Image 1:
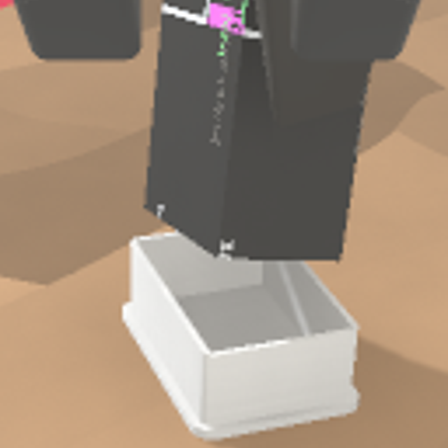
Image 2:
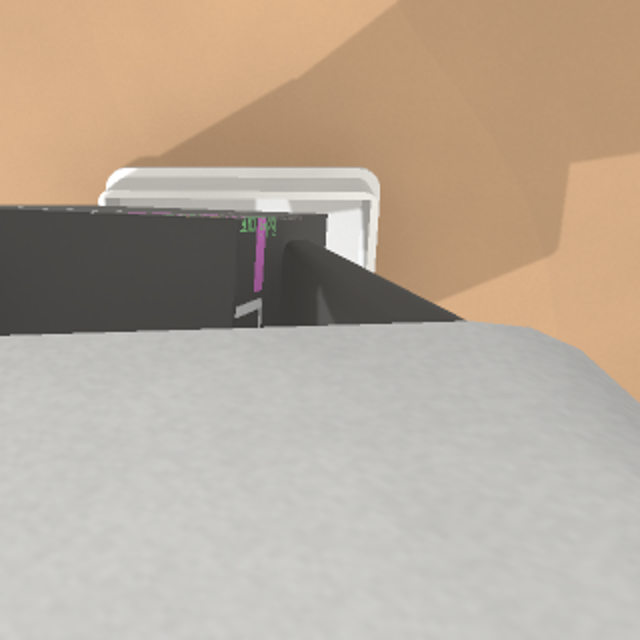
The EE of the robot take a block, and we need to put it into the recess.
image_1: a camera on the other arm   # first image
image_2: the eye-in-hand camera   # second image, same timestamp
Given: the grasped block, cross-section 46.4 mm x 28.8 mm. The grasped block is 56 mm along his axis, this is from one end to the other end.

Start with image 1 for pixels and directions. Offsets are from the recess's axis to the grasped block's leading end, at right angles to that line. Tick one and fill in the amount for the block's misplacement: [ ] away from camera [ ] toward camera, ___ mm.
Away from camera, 5.8 mm
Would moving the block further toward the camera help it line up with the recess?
Yes
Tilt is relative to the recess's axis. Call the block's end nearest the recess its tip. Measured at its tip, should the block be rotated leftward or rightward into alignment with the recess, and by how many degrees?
Rightward, 4°
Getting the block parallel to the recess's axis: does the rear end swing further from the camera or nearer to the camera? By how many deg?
nearer, 16°
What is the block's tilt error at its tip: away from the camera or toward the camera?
The tip is off by 16° toward the camera.
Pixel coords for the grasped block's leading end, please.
[238, 234]
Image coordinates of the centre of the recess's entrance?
[239, 282]
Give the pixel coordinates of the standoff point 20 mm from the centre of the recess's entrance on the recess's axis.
[244, 201]
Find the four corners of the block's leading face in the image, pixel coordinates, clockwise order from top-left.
[144, 208], [256, 212], [340, 261], [217, 259]
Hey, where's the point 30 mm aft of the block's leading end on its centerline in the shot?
[254, 95]
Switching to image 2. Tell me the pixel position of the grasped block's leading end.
[196, 284]
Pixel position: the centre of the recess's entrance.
[230, 280]
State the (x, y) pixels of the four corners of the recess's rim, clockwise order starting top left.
[104, 197], [371, 200], [359, 365], [107, 349]
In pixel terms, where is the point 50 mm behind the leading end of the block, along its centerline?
[81, 314]
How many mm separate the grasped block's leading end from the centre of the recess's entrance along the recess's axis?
9.0 mm
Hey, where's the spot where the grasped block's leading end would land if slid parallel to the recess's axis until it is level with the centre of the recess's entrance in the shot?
[201, 272]
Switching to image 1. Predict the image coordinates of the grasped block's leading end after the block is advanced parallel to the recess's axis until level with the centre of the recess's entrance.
[236, 269]
